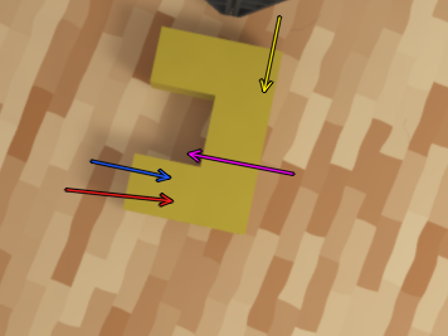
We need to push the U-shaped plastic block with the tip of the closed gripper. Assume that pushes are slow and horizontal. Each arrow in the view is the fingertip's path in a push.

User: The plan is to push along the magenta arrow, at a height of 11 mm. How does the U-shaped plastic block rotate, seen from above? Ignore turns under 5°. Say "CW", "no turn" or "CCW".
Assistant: CW
